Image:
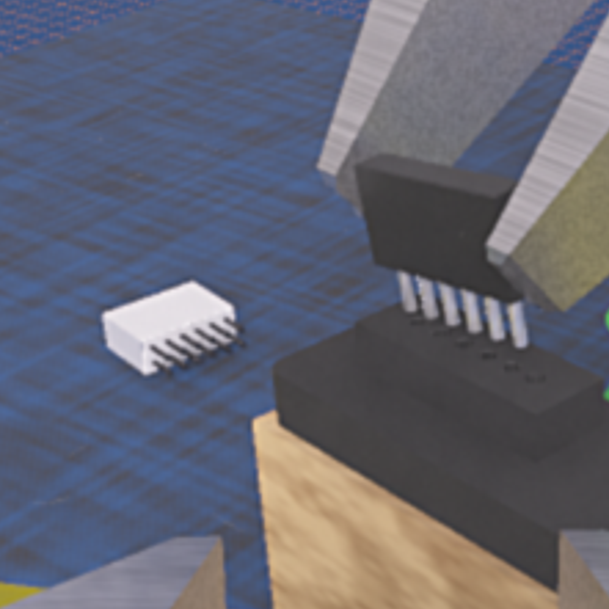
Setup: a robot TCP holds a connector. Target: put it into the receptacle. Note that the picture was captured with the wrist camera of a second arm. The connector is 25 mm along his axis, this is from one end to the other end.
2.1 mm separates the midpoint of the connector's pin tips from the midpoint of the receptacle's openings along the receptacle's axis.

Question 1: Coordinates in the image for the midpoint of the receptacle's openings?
(475, 348)
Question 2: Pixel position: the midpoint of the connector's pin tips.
(464, 325)
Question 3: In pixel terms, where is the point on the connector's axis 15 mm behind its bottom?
(447, 234)
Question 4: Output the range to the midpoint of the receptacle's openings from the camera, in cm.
23.5 cm
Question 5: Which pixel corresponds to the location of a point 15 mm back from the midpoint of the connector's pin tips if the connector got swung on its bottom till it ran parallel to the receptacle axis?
(461, 236)
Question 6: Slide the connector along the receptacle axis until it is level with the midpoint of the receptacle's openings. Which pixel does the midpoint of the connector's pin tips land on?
(464, 338)
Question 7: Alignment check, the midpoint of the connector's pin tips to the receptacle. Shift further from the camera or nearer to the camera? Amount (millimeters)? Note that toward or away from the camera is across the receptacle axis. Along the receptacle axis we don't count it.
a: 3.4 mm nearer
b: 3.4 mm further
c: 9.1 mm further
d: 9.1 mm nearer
a
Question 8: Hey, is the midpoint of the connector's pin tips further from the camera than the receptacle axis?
Yes
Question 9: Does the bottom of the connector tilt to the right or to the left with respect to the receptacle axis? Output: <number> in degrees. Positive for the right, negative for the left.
8
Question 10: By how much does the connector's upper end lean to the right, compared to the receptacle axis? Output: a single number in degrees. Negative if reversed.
-8
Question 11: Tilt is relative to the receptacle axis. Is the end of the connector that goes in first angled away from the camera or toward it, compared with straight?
toward
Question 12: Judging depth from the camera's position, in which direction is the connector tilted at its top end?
Away from the camera's position
